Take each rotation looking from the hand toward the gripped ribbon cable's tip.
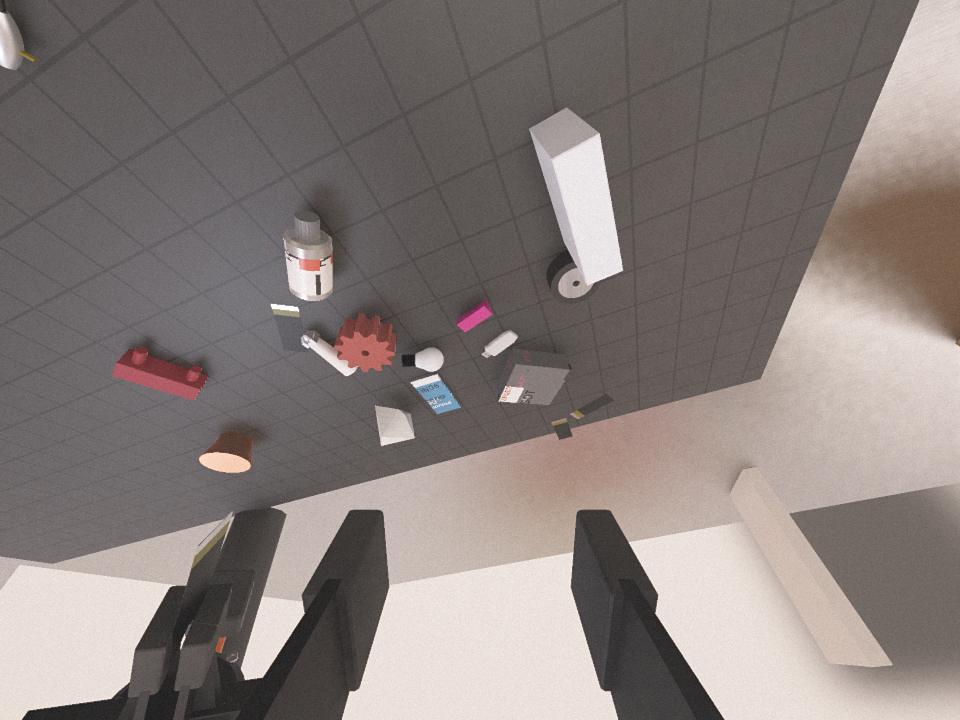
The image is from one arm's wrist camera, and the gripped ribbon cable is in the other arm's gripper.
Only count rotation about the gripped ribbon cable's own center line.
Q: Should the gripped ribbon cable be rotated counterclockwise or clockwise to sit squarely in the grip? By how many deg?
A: 16° clockwise
